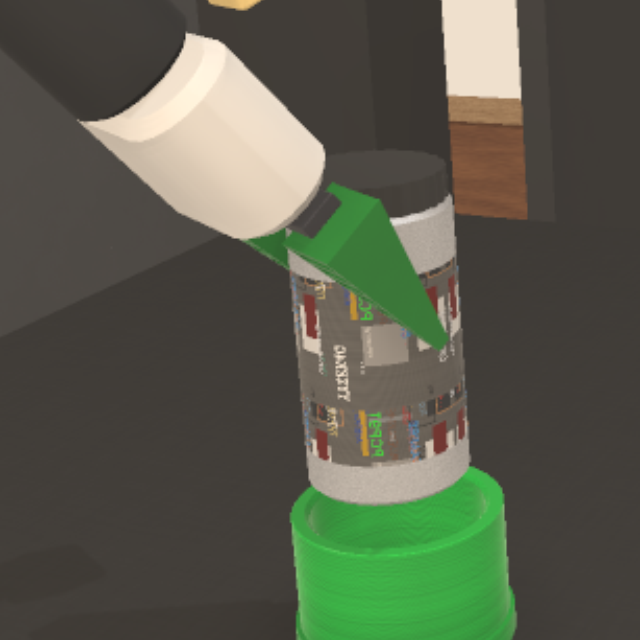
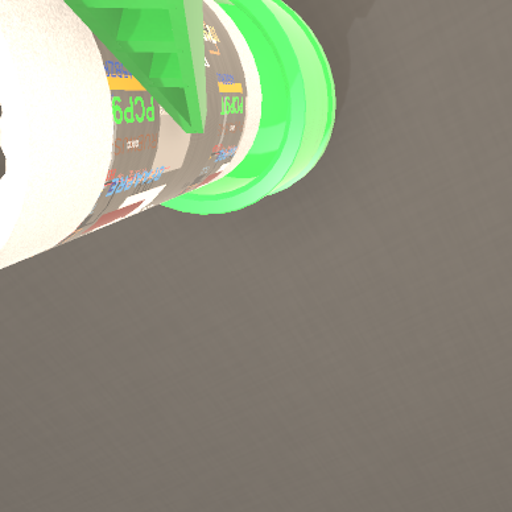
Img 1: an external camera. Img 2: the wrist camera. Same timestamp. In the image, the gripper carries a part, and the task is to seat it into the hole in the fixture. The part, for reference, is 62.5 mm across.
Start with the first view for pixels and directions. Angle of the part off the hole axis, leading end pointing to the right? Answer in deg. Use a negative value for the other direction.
0
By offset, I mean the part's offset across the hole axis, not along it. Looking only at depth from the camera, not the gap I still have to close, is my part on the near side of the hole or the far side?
It's on the near side.
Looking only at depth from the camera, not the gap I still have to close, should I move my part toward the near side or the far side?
Toward the far side.
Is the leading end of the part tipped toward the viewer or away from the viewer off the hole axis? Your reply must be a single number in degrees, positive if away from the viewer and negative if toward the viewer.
0
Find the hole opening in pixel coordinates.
(397, 503)
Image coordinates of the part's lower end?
(389, 471)
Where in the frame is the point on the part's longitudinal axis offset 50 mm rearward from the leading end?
(380, 349)
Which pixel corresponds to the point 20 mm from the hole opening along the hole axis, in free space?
(393, 455)
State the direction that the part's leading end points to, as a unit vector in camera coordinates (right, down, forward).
[0.05, 0.97, 0.23]
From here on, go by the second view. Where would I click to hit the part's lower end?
(165, 88)
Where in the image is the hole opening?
(186, 96)
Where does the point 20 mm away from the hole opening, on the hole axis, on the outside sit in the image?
(159, 96)
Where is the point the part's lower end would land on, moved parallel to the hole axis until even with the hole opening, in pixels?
(185, 88)
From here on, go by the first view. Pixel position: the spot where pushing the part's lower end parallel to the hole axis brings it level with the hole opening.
(392, 505)
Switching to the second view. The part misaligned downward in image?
No
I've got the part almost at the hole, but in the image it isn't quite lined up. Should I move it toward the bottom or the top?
bottom
